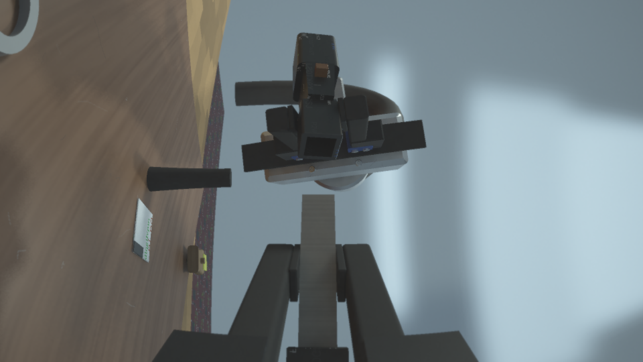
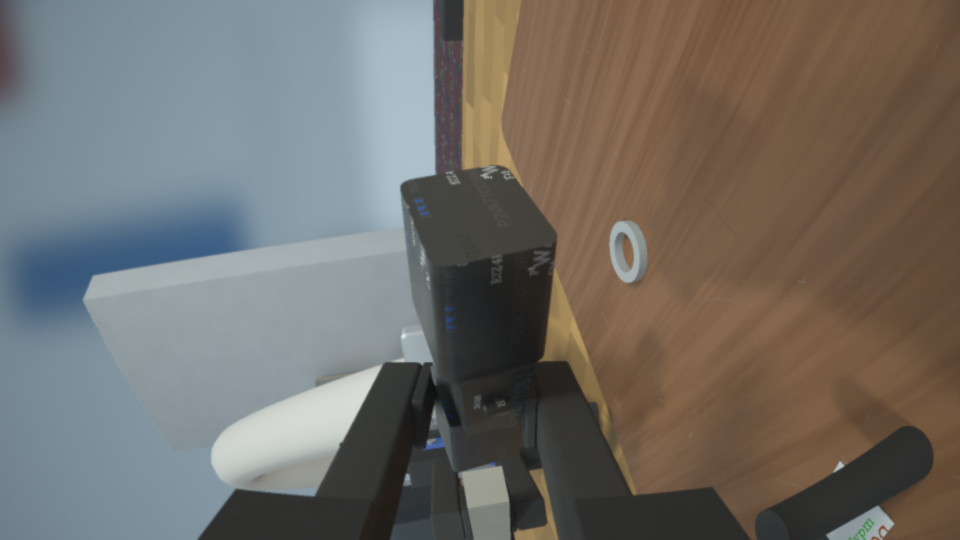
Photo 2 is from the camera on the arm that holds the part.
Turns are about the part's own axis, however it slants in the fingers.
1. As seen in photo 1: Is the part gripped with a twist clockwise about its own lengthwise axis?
yes
